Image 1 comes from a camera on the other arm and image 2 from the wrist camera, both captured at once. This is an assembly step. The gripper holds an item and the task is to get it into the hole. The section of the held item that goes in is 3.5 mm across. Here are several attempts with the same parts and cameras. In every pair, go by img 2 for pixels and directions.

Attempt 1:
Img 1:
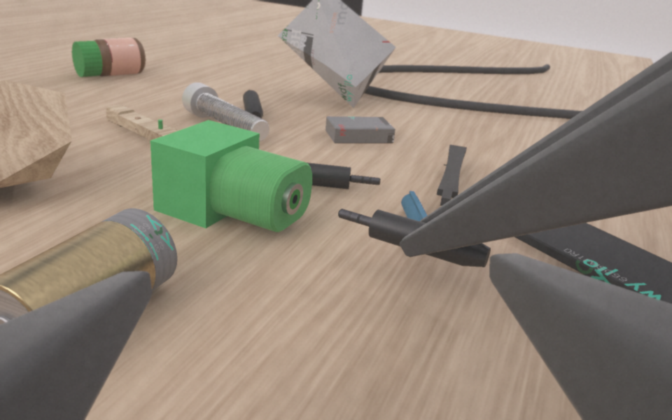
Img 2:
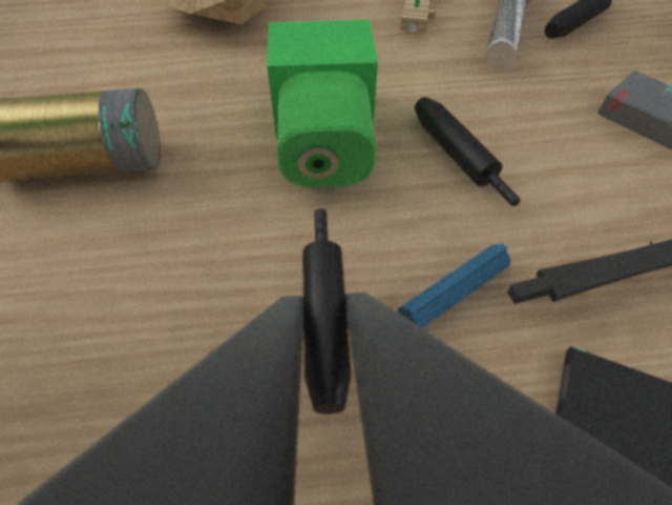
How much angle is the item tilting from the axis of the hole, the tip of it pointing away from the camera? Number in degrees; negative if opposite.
0

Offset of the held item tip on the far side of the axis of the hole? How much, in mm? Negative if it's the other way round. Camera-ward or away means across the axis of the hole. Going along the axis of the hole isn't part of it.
0.0
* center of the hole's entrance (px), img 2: (318, 164)

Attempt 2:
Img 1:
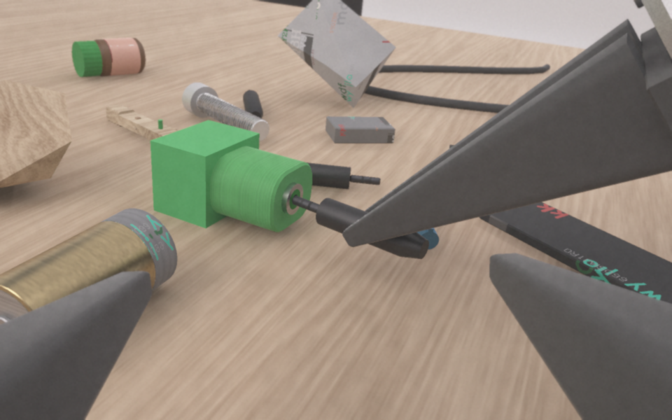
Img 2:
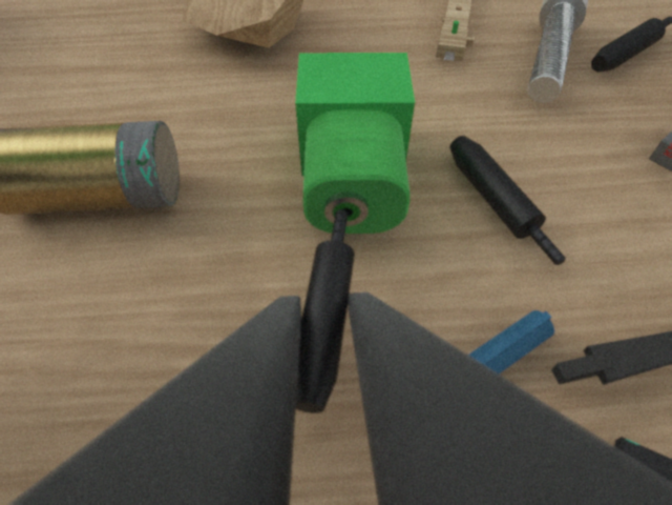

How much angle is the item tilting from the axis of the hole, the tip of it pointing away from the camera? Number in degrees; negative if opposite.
0

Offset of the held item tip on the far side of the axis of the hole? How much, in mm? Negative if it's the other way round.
-0.4
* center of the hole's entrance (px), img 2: (346, 212)

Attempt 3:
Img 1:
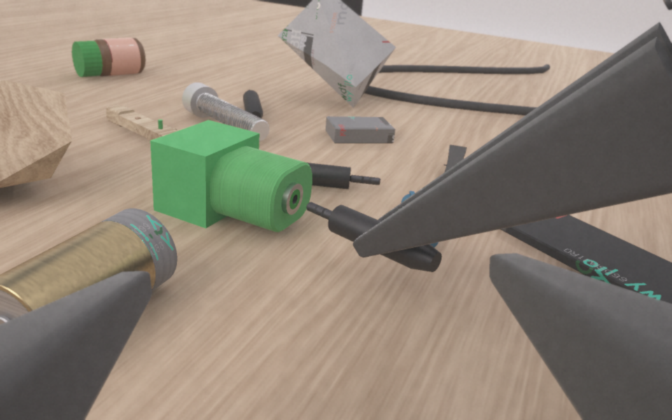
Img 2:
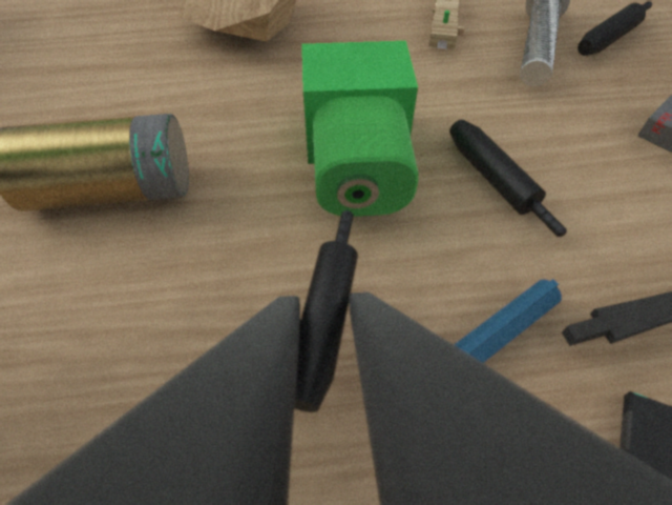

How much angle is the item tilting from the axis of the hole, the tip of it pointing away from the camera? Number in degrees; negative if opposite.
2

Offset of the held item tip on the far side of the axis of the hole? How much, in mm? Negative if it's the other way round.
-1.2
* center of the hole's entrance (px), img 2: (358, 194)

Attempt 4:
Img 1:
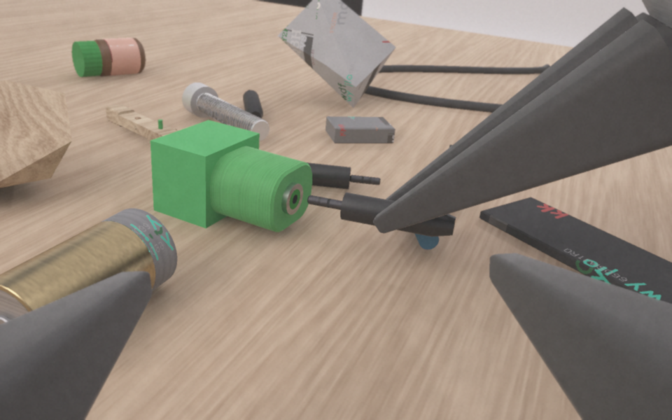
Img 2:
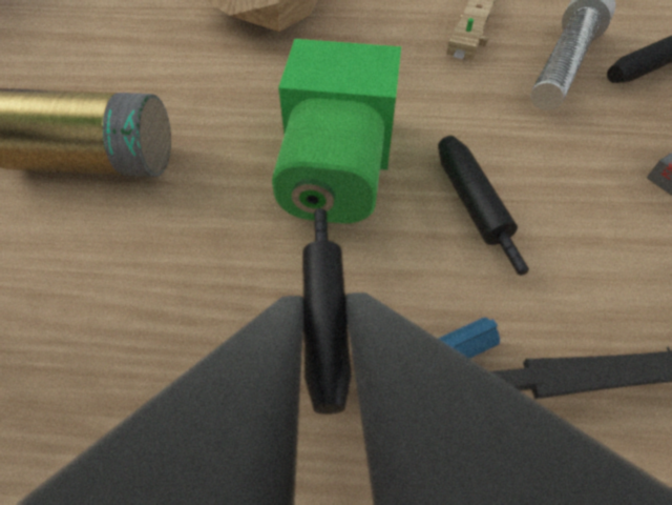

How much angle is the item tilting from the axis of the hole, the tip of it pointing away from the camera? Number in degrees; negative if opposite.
3

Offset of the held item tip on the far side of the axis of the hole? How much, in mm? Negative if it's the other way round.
-0.6
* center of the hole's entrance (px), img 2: (312, 199)
